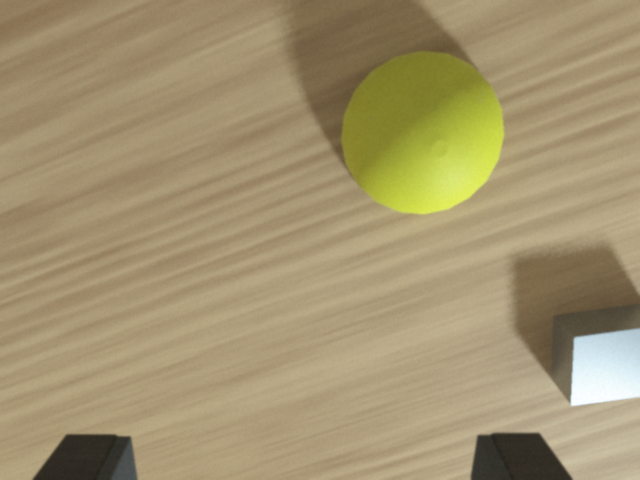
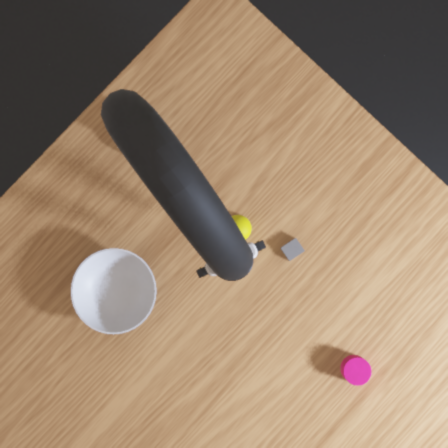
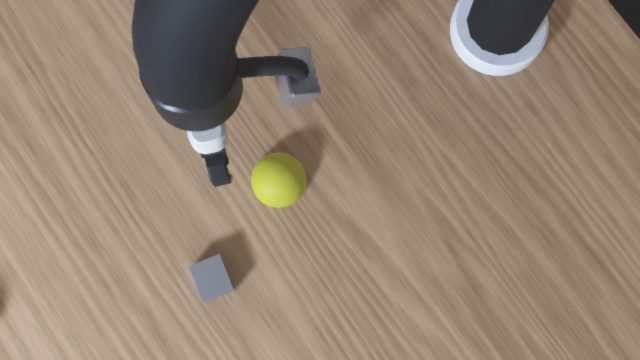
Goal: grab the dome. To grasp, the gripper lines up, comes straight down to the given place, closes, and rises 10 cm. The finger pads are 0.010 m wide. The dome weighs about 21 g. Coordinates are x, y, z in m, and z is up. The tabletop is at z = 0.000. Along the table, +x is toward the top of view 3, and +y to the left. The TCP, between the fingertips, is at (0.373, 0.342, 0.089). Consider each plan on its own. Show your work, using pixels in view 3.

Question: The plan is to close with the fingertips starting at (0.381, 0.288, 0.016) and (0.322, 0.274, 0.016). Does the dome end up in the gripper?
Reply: Open fingertips: (280, 141) and (295, 206)
Their height above the table: 0.016 m
Way in: clear.
The fingers overlap it by 0.009 m from their tips.
They meet a corner or a slope.
That's too steep for friction to hold.
Answer: No

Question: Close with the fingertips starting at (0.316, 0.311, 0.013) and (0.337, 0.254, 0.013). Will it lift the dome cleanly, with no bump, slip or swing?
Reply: Open fingertips: (255, 212) and (319, 189)
Their height above the table: 0.013 m
Way in: clear.
The fingers overlap it by 0.005 m from their tips.
They meet a corner or a slope.
That's too steep for friction to hold.
Answer: No
